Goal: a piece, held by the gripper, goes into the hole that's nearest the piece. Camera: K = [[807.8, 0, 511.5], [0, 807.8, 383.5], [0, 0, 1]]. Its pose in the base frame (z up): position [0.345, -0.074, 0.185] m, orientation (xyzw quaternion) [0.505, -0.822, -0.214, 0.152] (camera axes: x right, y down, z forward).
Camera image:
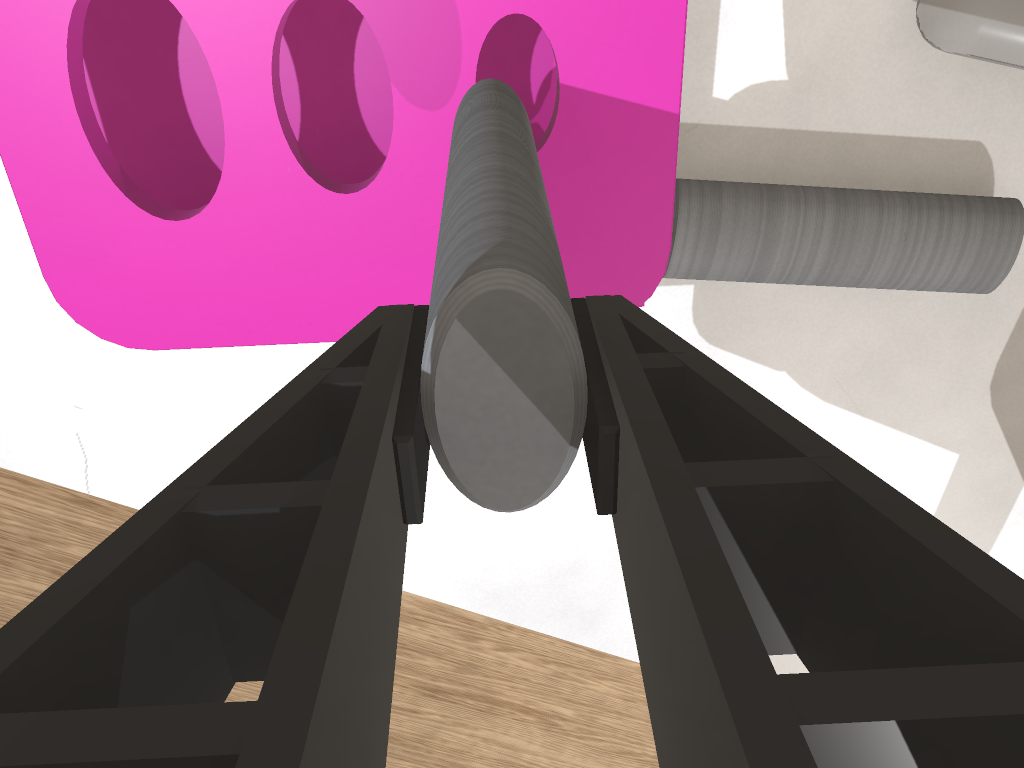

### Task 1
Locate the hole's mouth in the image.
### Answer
(517, 89)
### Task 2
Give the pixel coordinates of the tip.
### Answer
(492, 150)
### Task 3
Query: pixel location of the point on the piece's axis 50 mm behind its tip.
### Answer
(498, 261)
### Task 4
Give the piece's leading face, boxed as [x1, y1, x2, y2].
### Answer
[459, 85, 526, 210]
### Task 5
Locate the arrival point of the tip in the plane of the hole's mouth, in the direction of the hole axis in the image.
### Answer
(492, 134)
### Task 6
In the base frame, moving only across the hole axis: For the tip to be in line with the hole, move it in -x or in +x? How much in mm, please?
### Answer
+x, 4.9 mm
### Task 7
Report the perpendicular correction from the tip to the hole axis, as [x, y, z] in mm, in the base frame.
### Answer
[4.9, -7.6, 0.0]
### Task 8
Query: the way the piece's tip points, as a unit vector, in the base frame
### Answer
[0.00, 0.00, -1.00]
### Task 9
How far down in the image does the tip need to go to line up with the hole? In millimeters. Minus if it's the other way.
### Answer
-7.7
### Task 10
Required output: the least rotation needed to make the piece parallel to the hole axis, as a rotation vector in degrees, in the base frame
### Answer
[0, 0, 0]
